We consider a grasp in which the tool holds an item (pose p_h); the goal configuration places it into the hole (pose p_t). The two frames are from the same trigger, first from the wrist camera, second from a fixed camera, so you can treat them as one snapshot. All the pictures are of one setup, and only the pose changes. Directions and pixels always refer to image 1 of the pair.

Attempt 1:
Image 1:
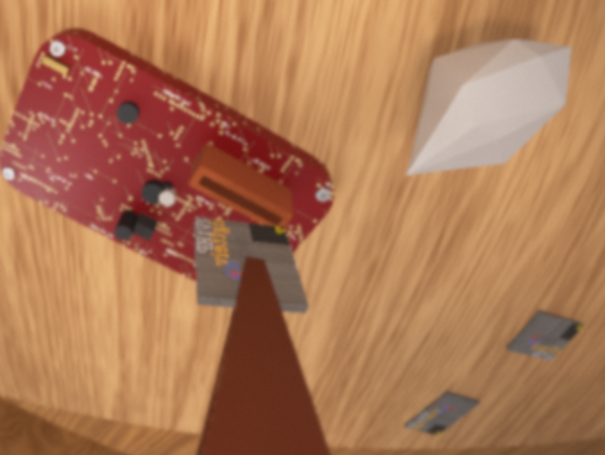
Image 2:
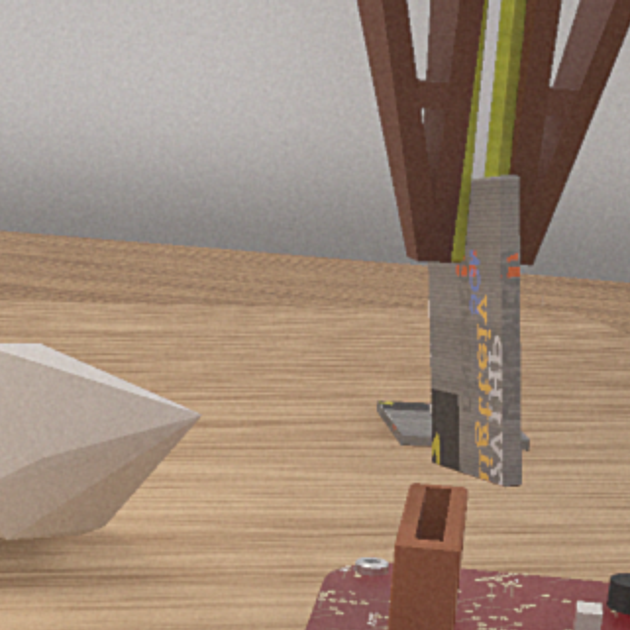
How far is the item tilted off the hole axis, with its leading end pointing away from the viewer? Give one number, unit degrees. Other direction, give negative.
3.5
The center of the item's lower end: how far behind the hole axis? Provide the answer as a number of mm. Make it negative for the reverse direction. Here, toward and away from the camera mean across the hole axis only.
4.7
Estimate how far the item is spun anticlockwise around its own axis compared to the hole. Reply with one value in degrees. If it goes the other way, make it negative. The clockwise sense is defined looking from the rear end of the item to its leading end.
20.7
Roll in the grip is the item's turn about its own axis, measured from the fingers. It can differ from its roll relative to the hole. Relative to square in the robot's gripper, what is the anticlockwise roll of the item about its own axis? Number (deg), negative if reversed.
-0.3
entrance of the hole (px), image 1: (241, 201)
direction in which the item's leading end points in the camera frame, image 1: [-0.04, -0.49, 0.87]

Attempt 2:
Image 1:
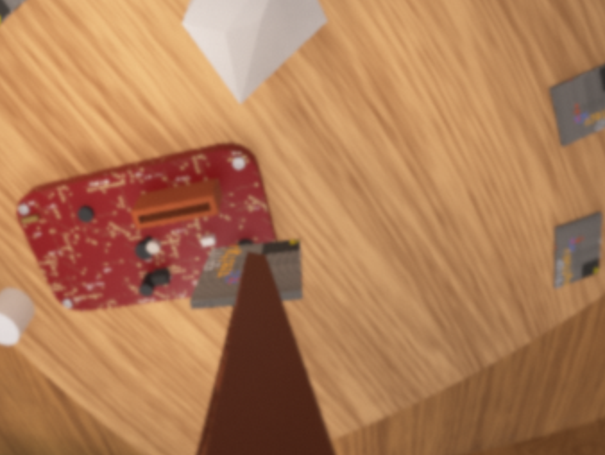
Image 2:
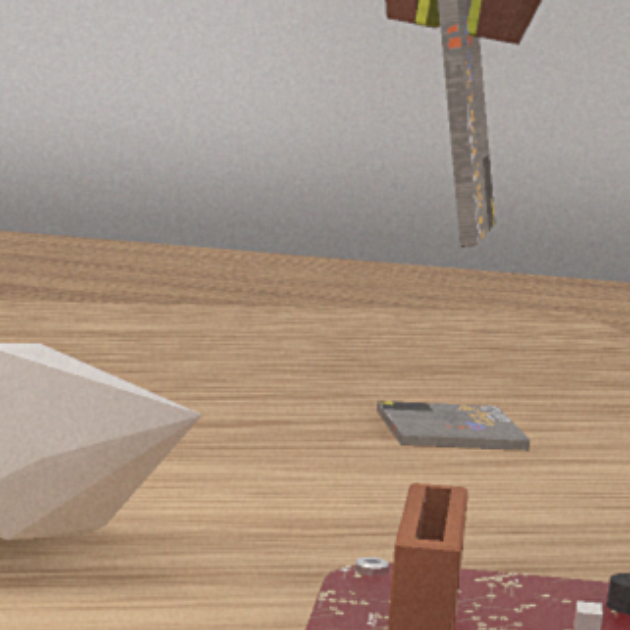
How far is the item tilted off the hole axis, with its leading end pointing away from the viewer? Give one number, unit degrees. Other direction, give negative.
9.8
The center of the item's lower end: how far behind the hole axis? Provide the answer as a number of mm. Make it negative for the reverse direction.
-11.4
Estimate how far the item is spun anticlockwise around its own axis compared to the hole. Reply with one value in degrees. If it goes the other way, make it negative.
-3.9
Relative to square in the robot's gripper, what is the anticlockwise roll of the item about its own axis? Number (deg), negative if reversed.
22.1
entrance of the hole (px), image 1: (173, 213)
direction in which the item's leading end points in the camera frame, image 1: [0.16, -0.26, 0.95]

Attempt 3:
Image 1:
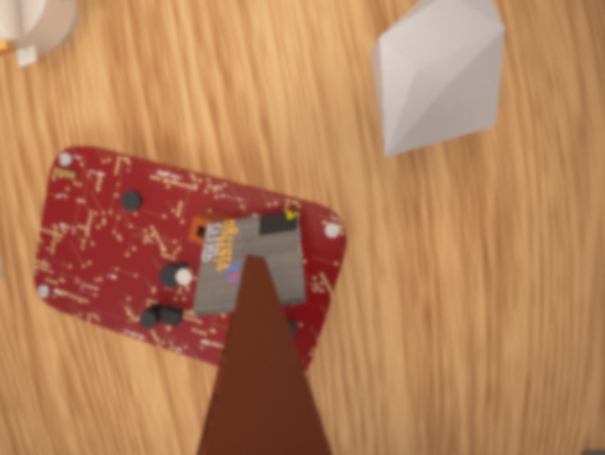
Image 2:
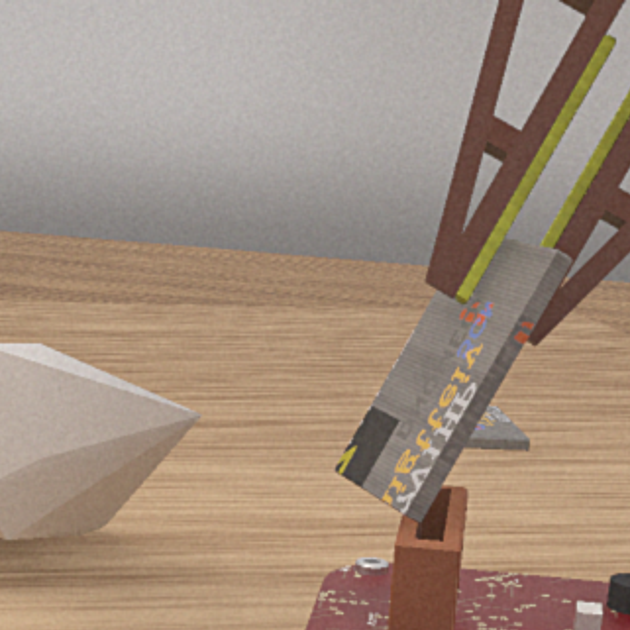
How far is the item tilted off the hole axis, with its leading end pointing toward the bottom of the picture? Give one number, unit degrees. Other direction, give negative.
-27.1
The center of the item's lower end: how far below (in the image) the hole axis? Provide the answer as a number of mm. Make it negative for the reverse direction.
-6.4
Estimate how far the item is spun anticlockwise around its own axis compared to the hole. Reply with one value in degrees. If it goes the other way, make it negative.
23.2
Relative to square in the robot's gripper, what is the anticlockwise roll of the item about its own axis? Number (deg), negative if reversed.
23.2
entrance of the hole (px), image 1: (241, 242)
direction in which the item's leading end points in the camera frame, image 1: [0.09, -0.54, 0.84]

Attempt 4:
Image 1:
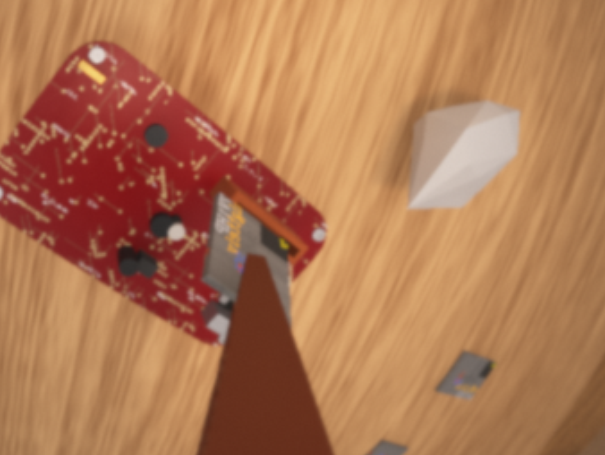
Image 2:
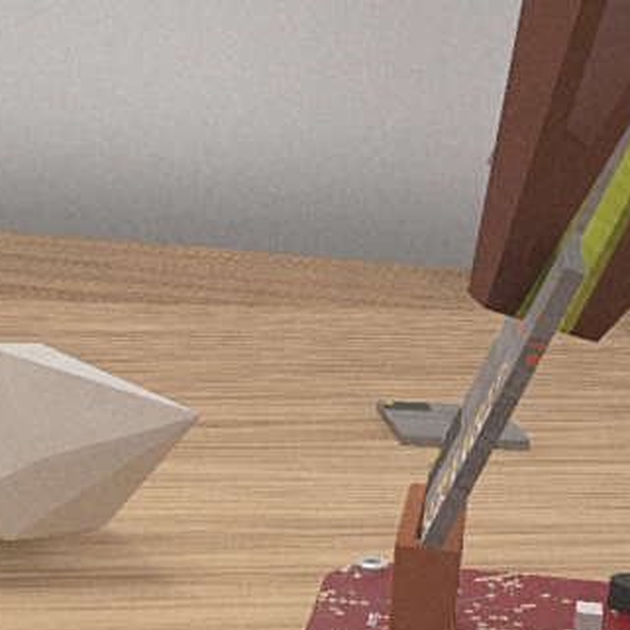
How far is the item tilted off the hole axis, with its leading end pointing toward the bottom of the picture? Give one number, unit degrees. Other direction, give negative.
-12.1
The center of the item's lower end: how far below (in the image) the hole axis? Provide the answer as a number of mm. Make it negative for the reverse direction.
-4.4
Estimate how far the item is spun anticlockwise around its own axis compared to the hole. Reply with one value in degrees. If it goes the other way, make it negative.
2.6
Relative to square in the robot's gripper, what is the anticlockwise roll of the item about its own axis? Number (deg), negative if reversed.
-30.4
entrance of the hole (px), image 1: (267, 231)
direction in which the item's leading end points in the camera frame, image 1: [0.09, -0.54, 0.84]

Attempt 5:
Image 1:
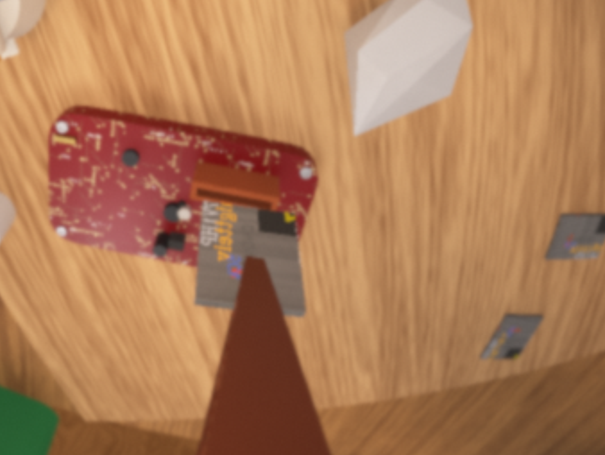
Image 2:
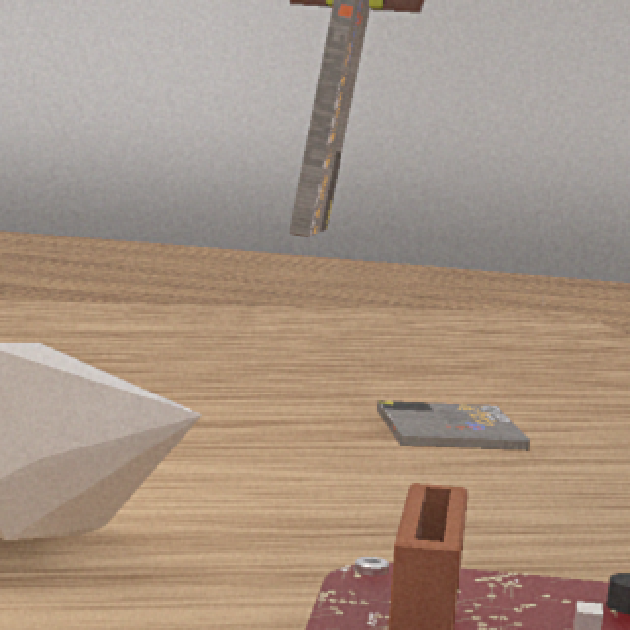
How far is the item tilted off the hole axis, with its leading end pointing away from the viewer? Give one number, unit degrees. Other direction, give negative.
-7.3
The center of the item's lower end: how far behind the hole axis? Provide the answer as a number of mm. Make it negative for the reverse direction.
-16.0
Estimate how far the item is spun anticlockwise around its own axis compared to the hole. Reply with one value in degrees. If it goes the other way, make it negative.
0.5
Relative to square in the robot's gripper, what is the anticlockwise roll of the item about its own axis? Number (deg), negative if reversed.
0.2
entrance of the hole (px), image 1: (234, 199)
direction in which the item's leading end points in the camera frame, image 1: [0.05, -0.64, 0.76]
